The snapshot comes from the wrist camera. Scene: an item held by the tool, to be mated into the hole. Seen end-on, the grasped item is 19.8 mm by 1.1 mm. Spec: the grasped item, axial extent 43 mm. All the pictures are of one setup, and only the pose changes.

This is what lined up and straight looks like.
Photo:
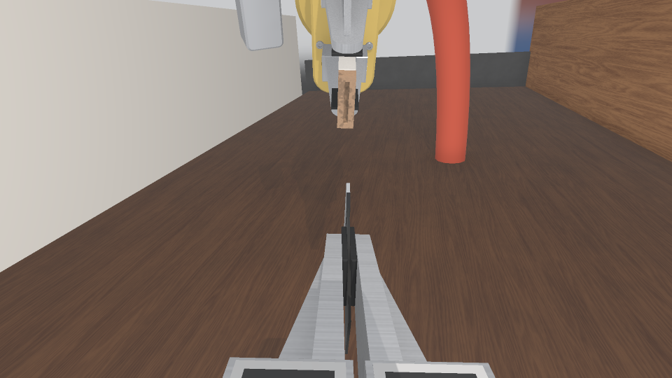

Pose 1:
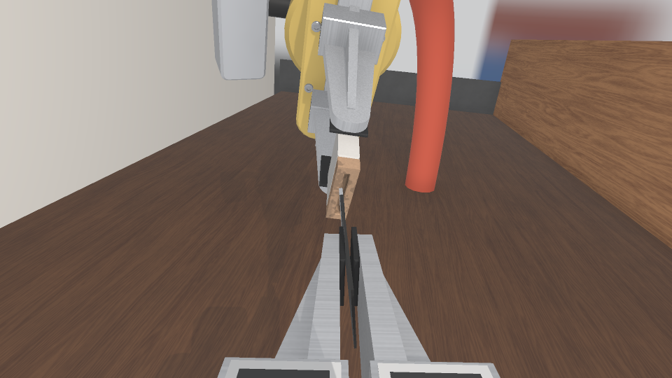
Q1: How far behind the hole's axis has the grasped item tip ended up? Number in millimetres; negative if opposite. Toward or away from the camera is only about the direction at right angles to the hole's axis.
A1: +0.1
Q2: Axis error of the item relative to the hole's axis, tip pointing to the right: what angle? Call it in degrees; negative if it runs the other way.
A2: -4
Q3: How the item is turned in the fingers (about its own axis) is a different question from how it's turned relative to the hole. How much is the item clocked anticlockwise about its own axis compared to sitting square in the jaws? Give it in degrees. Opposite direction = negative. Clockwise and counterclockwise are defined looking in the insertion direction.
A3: +5
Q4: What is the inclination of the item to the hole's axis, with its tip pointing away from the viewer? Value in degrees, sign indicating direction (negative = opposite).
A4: +16
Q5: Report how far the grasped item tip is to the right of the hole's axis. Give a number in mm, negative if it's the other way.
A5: +0.2
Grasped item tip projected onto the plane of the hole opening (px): (342, 195)
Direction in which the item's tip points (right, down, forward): [-0.05, -0.51, 0.86]

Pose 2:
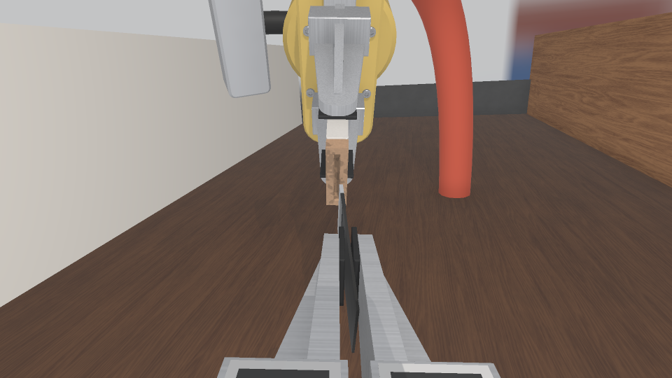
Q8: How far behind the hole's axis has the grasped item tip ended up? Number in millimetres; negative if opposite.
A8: +2.3
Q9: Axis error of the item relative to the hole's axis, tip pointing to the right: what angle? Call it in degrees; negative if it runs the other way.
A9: -5
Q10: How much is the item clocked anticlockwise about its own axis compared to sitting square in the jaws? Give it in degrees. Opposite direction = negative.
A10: 0
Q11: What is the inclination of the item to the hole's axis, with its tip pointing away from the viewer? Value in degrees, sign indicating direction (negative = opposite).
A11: +2
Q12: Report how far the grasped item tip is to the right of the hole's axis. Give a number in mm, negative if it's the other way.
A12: +1.3
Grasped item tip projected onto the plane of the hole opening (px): (340, 183)
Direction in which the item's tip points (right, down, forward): [-0.08, -0.64, 0.76]

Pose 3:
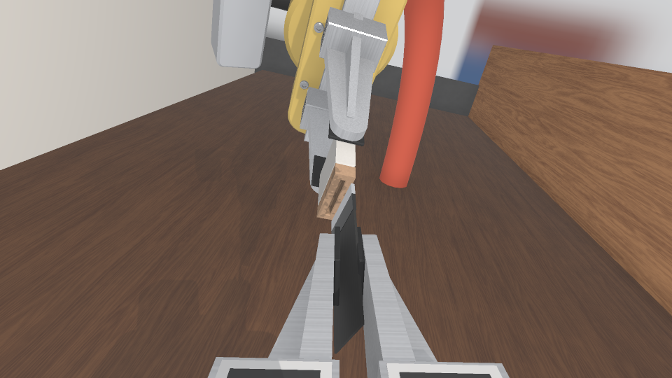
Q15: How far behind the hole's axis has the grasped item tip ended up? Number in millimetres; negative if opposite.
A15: -12.0
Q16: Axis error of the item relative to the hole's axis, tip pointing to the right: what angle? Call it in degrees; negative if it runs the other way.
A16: -3
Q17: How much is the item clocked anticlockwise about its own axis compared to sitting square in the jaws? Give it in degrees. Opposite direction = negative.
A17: -17
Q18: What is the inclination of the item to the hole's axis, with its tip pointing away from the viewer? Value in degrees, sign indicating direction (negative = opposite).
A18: +1
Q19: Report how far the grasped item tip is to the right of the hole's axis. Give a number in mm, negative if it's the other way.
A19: +2.6
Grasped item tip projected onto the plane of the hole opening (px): (342, 176)
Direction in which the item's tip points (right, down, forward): [-0.02, -0.74, 0.68]

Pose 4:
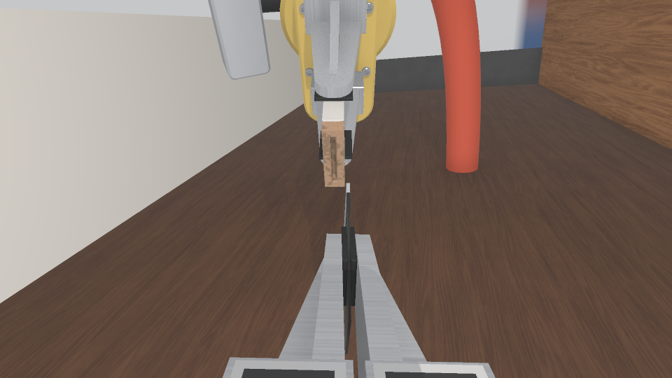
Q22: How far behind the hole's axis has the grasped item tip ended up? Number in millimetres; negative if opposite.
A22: +3.4
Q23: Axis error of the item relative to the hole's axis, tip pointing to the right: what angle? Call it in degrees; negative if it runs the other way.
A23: 0
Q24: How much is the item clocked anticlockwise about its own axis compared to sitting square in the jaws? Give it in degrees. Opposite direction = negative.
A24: 0
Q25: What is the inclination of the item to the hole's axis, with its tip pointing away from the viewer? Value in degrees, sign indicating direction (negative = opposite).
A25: 0
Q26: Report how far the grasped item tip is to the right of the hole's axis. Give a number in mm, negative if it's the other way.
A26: +4.5
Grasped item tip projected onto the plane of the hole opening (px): (346, 168)
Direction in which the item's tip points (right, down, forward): [0.02, -0.72, 0.69]

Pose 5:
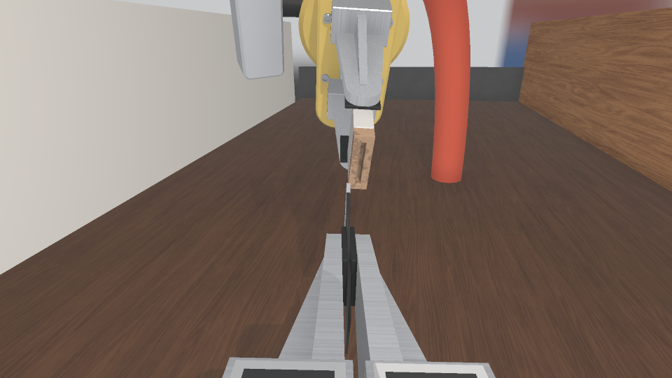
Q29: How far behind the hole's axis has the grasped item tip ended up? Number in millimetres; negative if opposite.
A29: -3.6
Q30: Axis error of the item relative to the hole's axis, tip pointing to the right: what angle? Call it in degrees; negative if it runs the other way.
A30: 0
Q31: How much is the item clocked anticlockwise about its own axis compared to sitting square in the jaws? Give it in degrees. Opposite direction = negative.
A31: 0
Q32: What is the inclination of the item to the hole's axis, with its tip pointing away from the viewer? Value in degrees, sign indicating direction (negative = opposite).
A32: +1
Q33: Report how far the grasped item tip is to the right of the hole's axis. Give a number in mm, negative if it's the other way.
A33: -5.1
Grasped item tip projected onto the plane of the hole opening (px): (346, 157)
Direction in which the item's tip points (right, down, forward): [0.02, -0.71, 0.71]

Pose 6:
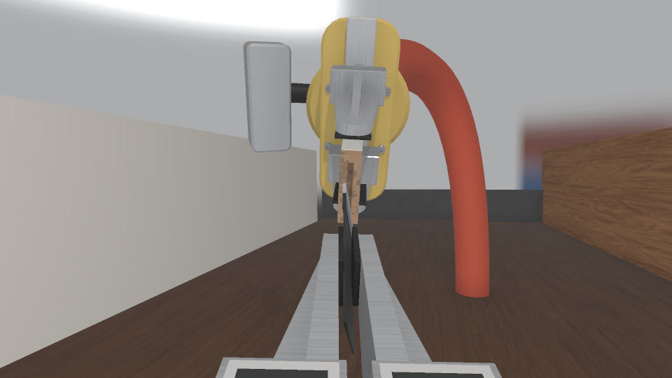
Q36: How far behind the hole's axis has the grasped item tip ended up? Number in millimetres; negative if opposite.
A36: +0.2
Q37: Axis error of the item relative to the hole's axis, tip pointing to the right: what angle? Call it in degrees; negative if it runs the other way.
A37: -5
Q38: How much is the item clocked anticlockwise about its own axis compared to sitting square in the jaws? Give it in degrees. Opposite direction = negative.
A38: +9
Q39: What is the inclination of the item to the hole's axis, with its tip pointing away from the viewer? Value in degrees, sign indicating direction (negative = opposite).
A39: -20
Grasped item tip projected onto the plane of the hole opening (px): (349, 191)
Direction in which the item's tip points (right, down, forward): [0.02, -0.72, 0.69]

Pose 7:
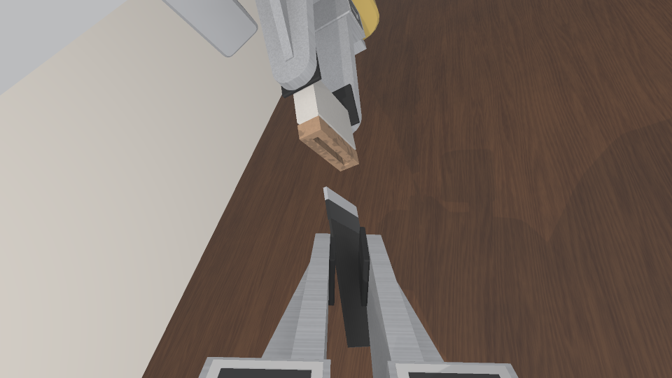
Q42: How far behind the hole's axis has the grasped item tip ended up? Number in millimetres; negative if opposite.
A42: +4.1
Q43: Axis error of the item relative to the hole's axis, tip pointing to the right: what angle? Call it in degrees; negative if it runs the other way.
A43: 0
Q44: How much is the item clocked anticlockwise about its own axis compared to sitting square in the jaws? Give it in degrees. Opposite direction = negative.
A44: +30
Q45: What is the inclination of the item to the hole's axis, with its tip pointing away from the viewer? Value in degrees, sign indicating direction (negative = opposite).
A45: +1
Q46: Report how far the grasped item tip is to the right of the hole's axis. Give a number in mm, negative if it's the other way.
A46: +0.3
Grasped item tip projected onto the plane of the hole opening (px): (333, 158)
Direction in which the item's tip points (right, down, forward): [-0.15, -0.88, 0.45]
